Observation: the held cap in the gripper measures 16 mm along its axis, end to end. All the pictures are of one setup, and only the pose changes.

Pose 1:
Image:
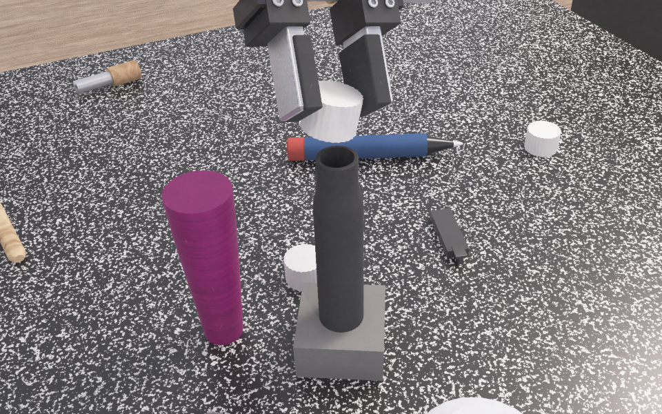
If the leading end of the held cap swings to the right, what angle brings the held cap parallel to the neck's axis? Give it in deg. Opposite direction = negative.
12
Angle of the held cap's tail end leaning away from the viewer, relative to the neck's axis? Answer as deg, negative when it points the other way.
5
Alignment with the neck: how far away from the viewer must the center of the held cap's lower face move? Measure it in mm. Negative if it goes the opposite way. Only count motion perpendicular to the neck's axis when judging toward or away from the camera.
-2.8
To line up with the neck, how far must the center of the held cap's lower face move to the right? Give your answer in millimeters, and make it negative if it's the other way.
3.4

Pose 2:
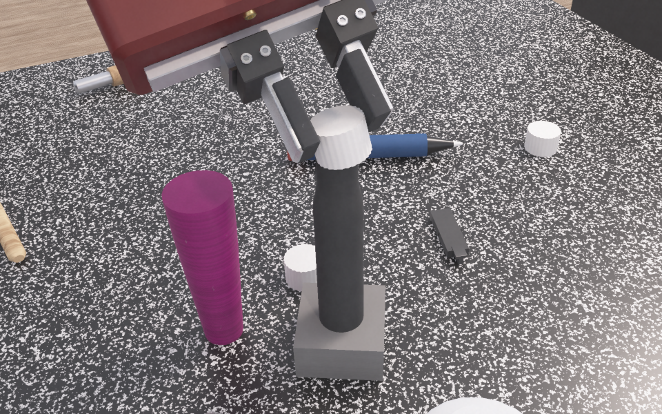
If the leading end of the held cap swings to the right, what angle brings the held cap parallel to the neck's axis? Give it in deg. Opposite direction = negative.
-12
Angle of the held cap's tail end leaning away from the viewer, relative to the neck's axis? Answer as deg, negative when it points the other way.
3
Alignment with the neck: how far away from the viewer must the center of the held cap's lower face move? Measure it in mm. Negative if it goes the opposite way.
3.5
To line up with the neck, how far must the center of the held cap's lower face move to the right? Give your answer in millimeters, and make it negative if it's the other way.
-3.1
